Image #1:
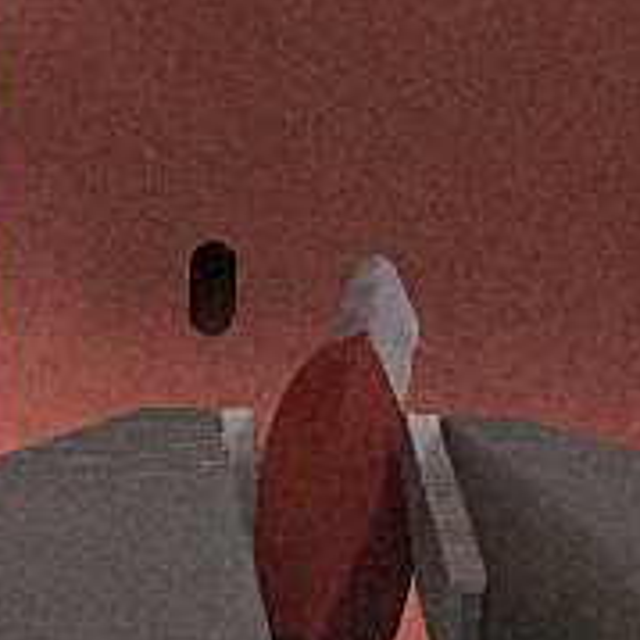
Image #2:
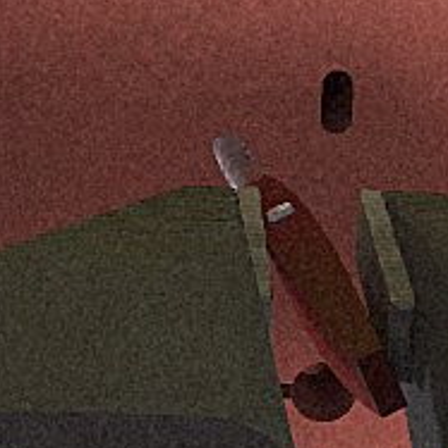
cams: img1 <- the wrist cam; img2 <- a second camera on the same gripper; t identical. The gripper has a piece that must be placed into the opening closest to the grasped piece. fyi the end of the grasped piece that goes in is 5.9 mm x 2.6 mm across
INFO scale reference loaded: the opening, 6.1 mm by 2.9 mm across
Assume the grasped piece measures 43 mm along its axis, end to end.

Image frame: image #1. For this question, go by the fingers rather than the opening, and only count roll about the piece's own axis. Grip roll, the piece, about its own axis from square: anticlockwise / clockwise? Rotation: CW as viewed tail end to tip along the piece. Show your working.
Across its tip, its midline runs from (364, 306) to (406, 291)
Square in the fingers, that would run from (362, 297) to (407, 301)
So it's rolled about 25° anticlockwise
Answer: Anticlockwise

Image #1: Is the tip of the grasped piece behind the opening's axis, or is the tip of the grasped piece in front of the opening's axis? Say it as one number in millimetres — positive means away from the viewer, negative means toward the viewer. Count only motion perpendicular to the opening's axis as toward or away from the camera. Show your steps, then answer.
Image #1: tip at (385, 299), opening at (212, 288)
Image #2: tip at (234, 162), opening at (337, 102)
Let g be the gap along the axis, d the offset away from image #1's camera, and s the offset to the right in image #1
s ≈ 9.9 mm
In image #1 it looks 1.4 mm out along the axis: 0.34 g + 0.94 d - 0.09 s = 1.4
In image #2 it looks 2.3 mm out along the axis: 0.3 g - 0.94 d - 0.13 s = 2.3
Solving: g = 9.2 mm, d = -0.9 mm
Answer: -0.9

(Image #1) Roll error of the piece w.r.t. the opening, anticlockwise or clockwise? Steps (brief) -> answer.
Across its tip, its midline runs from (364, 306) to (406, 291)
Matched to the opening, that would run from (362, 297) to (407, 301)
So it's rolled about 25° anticlockwise
Answer: Anticlockwise

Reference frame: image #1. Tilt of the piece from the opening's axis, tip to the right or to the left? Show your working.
Tip at (385, 299)
30 mm back along its center line: (334, 532)
If it were straight, that would be at (449, 527)
The difference has a component of 114.2 px to the left
At about 22.07 px/mm, that's 114.2 / 22.07 = 5.2 mm
Its tail end leans asin(5.2 / 30) = 10° that way, so its tip points to the right
Answer: Right

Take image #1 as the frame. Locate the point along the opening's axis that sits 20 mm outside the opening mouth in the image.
(223, 416)

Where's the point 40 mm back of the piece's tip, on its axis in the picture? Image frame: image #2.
(366, 359)

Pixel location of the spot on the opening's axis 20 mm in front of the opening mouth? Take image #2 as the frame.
(360, 175)

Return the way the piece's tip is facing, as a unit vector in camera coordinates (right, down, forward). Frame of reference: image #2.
[-0.16, -0.18, 0.97]

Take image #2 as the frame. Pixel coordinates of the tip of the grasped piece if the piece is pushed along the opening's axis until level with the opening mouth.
(231, 130)

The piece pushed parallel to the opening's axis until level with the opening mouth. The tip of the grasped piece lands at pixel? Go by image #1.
(370, 247)
